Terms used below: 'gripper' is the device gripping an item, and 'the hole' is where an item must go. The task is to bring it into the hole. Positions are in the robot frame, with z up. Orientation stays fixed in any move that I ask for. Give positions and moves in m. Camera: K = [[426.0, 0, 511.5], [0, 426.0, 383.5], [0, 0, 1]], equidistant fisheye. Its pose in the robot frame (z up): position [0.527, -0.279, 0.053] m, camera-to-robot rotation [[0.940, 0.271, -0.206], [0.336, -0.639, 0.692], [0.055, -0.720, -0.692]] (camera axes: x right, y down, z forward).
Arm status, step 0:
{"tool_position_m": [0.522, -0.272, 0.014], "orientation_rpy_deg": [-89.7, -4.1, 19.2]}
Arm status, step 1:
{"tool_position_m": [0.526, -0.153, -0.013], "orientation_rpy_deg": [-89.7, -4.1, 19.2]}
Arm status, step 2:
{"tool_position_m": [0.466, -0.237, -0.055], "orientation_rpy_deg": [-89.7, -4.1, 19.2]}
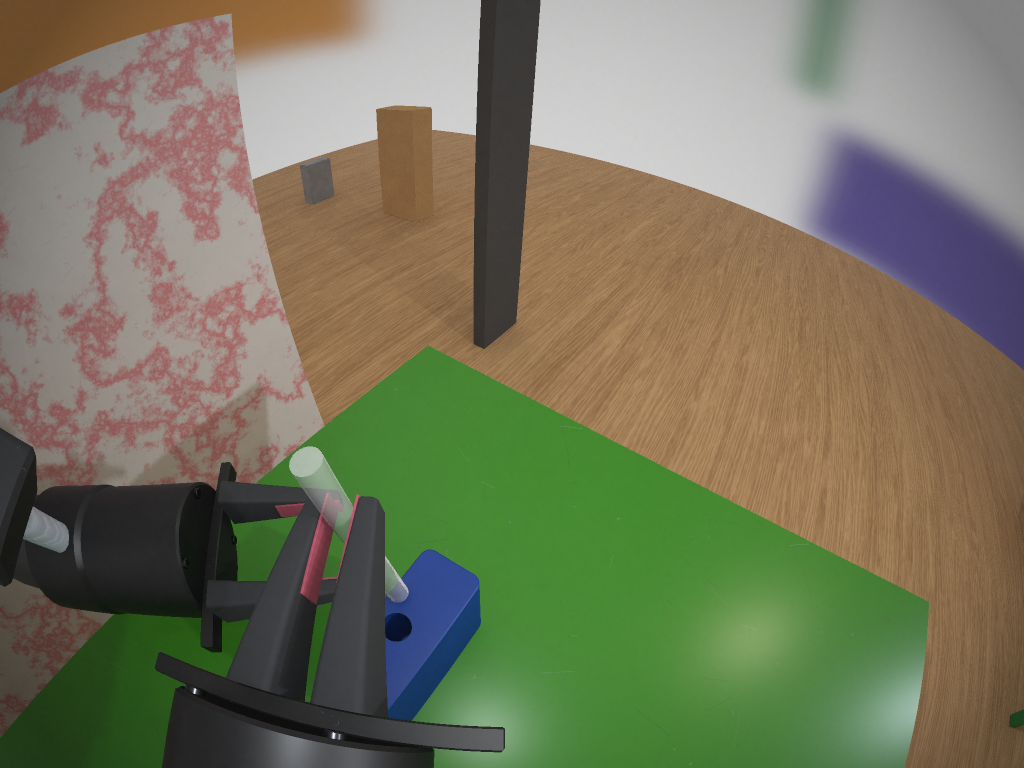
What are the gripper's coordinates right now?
[0.466, -0.237, -0.055]
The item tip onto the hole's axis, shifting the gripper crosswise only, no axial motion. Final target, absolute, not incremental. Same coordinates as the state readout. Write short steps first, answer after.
Now at [0.466, -0.237, -0.055]
Move by [0.005, -0.014, 0.000]
x: 0.466 + 0.005 = 0.471
y: -0.237 - 0.014 = -0.251
z: -0.055 + 0.000 = -0.055
=> [0.471, -0.251, -0.055]
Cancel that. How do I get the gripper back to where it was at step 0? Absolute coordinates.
[0.522, -0.272, 0.014]
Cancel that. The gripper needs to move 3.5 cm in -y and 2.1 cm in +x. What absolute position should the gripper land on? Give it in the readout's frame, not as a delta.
[0.487, -0.272, -0.055]
